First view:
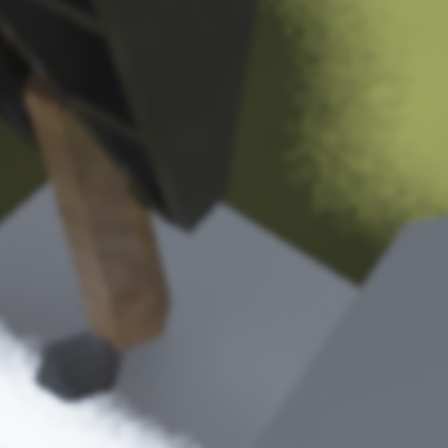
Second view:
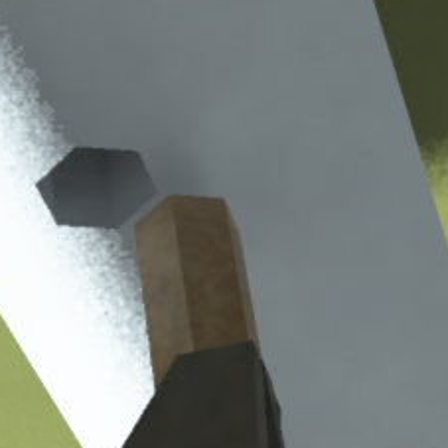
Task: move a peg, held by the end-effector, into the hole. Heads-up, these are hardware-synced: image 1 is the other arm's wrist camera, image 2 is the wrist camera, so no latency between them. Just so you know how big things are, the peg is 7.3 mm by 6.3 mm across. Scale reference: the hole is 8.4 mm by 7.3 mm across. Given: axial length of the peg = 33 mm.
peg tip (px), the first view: (132, 318)
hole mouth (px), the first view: (78, 368)
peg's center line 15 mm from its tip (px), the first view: (105, 212)
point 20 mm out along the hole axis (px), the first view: (39, 219)
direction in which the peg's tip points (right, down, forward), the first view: [0.03, 0.62, 0.78]
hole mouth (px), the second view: (97, 188)
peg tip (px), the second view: (186, 225)
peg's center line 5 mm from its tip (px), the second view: (195, 281)
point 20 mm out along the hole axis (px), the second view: (132, 418)
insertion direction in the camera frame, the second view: [-0.17, -0.71, 0.68]
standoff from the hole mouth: 4 mm
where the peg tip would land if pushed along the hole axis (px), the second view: (179, 188)
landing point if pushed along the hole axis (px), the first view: (138, 343)
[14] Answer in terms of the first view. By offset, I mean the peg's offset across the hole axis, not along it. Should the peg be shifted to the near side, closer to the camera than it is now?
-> Yes
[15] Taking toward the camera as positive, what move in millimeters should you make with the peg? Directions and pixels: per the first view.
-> 1 mm
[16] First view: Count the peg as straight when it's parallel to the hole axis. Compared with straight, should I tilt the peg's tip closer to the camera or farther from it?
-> Closer to the camera.
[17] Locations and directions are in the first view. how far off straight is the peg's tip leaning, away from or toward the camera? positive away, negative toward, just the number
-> +3°
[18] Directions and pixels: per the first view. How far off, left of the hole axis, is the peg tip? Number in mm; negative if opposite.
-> -6
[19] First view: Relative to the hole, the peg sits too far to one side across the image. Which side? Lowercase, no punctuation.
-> right
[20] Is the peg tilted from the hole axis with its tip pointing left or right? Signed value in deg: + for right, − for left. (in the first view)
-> 1
